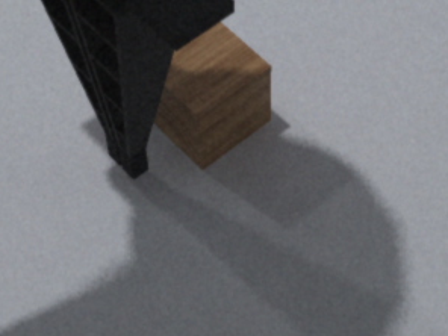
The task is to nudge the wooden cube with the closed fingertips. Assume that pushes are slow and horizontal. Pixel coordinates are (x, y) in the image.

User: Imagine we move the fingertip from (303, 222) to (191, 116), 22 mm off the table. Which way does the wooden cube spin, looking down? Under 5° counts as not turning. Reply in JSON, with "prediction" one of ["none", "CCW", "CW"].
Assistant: {"prediction": "CW"}
